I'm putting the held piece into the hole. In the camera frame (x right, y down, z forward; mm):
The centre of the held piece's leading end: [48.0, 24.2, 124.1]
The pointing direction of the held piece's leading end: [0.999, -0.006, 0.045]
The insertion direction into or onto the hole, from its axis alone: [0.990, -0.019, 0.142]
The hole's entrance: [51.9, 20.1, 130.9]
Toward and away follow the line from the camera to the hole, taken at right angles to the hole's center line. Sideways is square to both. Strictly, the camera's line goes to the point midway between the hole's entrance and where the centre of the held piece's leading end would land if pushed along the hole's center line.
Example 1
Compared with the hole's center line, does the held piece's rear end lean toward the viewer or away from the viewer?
Away
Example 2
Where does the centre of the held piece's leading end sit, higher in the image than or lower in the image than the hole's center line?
Lower
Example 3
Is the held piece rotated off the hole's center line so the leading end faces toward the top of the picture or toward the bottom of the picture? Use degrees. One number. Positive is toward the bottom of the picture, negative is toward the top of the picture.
2
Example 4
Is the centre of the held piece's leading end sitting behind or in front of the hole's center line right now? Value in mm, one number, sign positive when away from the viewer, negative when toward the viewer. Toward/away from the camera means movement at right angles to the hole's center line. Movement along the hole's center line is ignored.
-5.3
